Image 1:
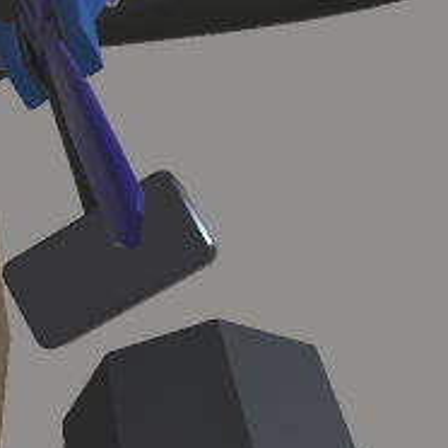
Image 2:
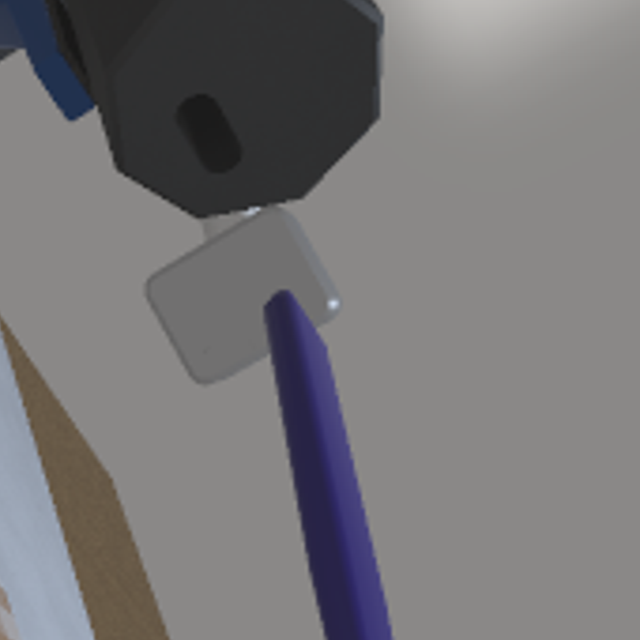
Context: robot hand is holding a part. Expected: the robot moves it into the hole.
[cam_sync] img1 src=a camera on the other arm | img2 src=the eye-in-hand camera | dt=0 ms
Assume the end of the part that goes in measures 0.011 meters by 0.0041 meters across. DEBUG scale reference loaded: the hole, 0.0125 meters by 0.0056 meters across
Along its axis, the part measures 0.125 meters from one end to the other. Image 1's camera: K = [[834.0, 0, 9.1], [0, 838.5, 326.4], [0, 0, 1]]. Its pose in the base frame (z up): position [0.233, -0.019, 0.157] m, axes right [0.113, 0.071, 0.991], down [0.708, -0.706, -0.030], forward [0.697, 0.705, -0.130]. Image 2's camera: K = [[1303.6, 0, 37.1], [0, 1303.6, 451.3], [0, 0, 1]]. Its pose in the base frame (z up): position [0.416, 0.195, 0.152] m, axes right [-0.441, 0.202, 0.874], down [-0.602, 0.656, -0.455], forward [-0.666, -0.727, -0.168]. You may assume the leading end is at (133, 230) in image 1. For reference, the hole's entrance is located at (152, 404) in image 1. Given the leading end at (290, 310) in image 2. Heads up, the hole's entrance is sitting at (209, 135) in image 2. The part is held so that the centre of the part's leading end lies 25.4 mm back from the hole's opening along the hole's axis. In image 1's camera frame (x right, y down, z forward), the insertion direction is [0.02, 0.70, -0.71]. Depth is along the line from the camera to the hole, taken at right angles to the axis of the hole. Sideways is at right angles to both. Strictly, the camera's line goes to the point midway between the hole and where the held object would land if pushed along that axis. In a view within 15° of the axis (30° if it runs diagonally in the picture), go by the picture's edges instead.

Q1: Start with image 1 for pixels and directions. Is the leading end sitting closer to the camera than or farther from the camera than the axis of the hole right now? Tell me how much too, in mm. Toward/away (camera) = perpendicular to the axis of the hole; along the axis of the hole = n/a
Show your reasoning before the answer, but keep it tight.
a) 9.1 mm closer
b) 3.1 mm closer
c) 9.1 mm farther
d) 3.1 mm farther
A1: Image 1: leading end at (133, 230), hole at (152, 404)
Image 2: leading end at (290, 310), hole at (209, 135)
Let g be the gap along the axis, d the offset away from image 1's camera, and s the offset to the right in image 1
s ≈ 1.9 mm
In image 1 it looks 25.7 mm out along the axis: 0.77 g - 0.63 d + 0.01 s = 25.7
In image 2 it looks 22.2 mm out along the axis: 0.56 g - 0.83 d + 0.08 s = 22.2
Solving: g = 25.9 mm, d = -9.1 mm
=> a
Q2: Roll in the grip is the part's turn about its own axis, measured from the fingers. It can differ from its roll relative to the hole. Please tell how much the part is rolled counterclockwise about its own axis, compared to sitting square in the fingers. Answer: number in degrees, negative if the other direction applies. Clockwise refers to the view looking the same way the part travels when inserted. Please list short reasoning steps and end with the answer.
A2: Across its leading end, its midline runs from (125, 230) to (141, 229)
Square in the fingers, that would run from (126, 234) to (140, 226)
So it's rolled about 32° counterclockwise
=> 32
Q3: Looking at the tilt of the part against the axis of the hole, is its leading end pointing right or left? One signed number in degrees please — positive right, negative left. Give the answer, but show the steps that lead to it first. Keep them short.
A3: Leading end at (133, 230)
50 mm back along its center line: (73, 96)
If it were straight, that would be at (101, 68)
The difference has a component of 32.0 px left
At about 5.22 px/mm, that's 32.0 / 5.22 = 6.1 mm
Its rear end leans asin(6.1 / 50) = 7° that way, so its leading end points right
=> 7
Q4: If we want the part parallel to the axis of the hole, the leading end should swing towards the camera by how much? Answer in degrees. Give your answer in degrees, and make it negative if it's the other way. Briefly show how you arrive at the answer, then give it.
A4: Leading end at (133, 230)
50 mm back along its center line: (73, 96)
If it were straight, that would be at (101, 68)
The difference has a component of 19.3 px farther from the camera
At about 4.7 px/mm, that's 19.3 / 4.7 = 4.1 mm
Its rear end leans asin(4.1 / 50) = 5° that way, so its leading end points closer to the camera
=> -5
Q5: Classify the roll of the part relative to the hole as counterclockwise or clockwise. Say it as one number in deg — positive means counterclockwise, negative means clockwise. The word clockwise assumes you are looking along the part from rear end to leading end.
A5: 3
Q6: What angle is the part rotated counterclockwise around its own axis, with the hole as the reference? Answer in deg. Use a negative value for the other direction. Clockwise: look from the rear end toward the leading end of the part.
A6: 3
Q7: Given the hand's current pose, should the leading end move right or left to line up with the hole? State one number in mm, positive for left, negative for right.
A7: 1.9
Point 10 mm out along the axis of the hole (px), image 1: (143, 350)
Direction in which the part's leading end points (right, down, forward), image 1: [0.12, 0.61, -0.78]
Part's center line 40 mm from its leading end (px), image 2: (343, 562)
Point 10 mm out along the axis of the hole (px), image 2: (227, 178)
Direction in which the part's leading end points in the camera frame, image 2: [0.02, -0.67, 0.74]
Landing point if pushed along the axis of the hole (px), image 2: (240, 190)
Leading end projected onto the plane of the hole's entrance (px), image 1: (158, 354)
